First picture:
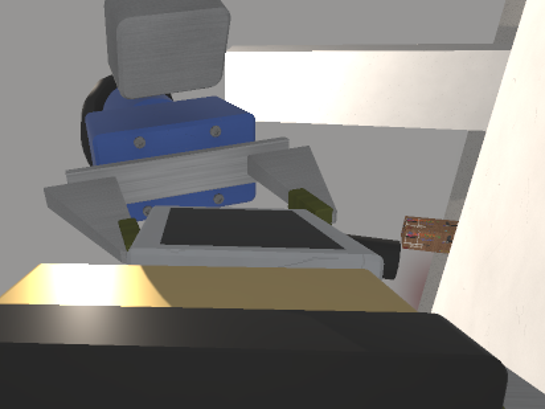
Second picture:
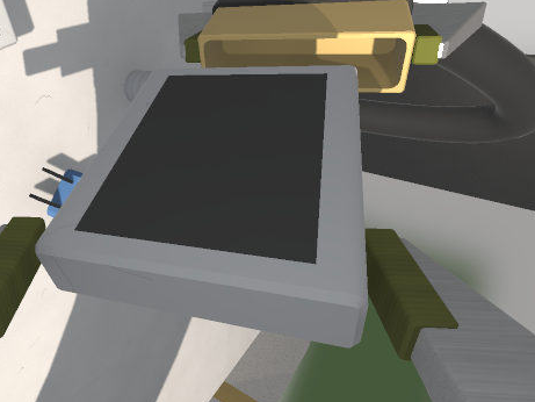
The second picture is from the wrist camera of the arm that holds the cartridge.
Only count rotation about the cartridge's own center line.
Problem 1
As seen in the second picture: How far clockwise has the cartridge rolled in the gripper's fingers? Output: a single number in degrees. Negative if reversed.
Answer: -9
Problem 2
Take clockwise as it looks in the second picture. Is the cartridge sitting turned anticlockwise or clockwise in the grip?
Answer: anticlockwise
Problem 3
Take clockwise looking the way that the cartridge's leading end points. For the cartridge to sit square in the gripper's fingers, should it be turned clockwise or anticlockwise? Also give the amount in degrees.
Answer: 9° clockwise
